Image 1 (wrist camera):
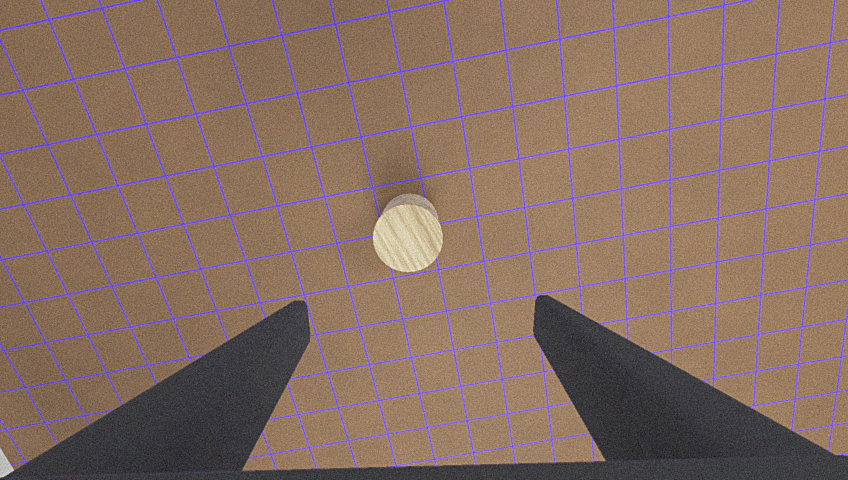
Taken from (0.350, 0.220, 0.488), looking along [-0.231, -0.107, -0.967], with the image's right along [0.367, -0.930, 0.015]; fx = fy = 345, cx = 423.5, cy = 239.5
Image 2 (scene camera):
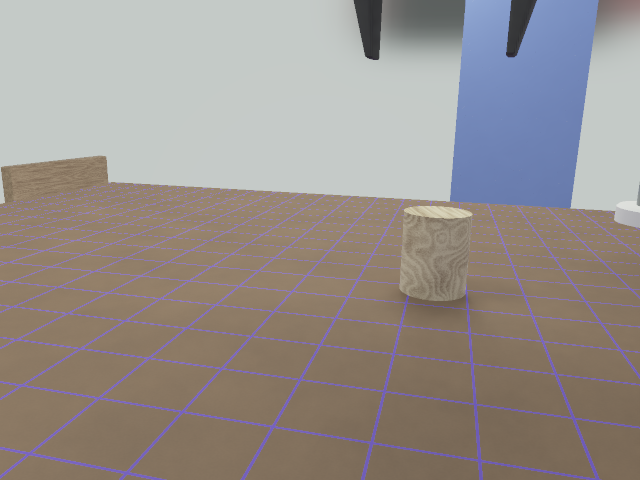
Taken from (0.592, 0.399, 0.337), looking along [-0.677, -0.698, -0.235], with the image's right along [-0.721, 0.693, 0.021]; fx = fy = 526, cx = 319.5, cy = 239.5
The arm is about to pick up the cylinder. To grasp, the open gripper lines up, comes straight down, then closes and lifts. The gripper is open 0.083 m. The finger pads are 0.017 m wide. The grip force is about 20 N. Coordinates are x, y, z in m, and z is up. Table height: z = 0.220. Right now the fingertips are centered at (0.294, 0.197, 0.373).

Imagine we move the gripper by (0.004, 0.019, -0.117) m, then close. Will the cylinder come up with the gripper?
Yes.

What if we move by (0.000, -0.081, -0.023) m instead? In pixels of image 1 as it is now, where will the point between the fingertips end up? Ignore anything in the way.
(585, 352)
